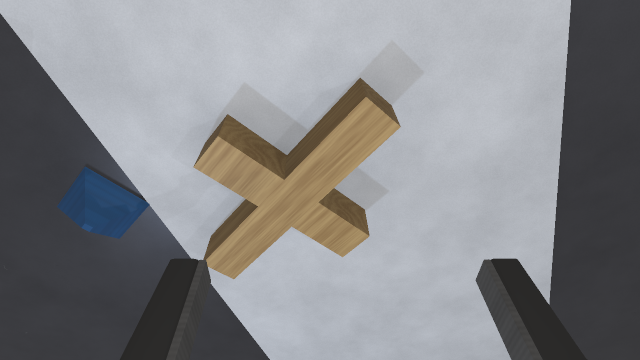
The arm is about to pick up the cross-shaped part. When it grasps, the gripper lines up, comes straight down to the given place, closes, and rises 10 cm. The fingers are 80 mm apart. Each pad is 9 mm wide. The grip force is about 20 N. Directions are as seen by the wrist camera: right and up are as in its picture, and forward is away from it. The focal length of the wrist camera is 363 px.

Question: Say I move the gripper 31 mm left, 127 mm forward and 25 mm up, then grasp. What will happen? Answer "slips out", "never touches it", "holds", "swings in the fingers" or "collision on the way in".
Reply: holds
